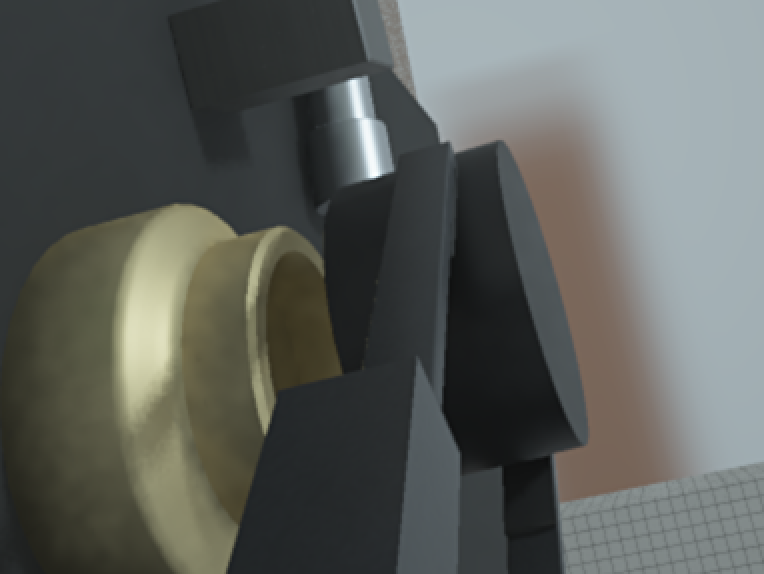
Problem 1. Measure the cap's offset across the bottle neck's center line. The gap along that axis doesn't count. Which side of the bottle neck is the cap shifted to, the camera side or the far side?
The far side, 8.8 mm.

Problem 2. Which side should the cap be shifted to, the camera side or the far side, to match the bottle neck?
The camera side, 8.8 mm.

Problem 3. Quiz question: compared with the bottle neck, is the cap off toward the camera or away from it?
Away from it

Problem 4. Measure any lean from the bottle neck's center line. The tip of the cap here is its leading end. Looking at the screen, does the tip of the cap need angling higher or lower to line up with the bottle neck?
Higher

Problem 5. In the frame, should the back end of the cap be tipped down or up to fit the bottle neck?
down

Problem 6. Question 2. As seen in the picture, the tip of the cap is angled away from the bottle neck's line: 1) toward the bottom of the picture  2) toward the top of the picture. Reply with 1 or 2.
1

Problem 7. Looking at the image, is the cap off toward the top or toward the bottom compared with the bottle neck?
It's off toward the top of the image.

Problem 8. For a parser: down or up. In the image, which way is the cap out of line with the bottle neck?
up

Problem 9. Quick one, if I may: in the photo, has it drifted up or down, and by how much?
Up, 3.6 mm
